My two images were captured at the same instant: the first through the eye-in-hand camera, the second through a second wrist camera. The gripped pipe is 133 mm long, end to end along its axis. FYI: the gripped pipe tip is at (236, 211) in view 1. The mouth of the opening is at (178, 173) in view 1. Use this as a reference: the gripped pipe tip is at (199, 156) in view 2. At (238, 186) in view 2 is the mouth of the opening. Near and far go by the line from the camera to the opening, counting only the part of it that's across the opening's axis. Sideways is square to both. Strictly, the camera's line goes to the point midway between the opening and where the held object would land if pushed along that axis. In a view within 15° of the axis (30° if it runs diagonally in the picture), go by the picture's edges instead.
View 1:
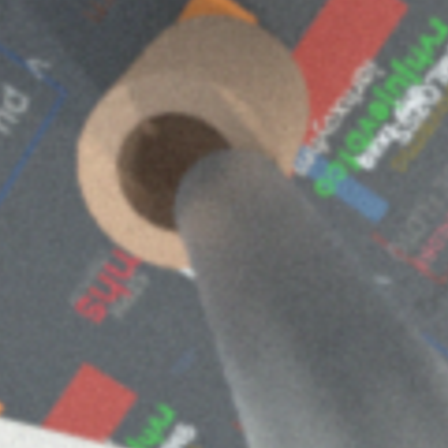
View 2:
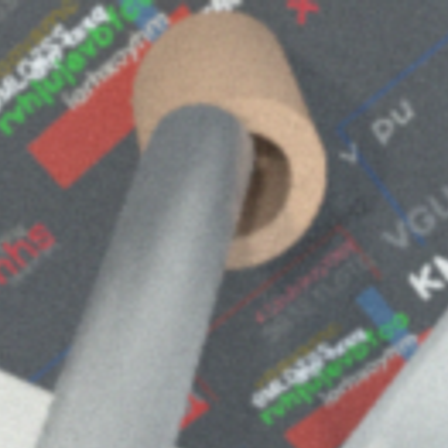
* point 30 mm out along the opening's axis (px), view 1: (125, 260)
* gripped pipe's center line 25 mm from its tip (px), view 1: (258, 248)
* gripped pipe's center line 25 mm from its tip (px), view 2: (165, 260)
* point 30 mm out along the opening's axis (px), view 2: (270, 293)
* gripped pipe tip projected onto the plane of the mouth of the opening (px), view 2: (197, 150)
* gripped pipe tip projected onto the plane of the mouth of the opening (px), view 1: (239, 205)

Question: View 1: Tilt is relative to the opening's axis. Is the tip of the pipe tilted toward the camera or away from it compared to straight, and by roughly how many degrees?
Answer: Away from the camera, 14.8°

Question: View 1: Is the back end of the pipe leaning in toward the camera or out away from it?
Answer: toward

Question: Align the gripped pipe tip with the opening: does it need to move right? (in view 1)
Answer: no

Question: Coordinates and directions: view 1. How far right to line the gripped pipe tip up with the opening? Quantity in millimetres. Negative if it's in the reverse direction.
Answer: -7.7

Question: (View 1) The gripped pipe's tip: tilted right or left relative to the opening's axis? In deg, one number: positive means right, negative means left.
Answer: -7.3

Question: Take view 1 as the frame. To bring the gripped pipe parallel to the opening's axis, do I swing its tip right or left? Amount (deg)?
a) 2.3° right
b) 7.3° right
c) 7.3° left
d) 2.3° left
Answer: b

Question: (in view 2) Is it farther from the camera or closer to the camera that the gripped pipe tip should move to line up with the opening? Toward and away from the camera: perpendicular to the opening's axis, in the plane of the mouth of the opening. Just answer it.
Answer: farther

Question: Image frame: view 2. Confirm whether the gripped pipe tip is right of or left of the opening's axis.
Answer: left

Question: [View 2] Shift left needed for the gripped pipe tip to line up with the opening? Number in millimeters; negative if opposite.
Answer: -3.7
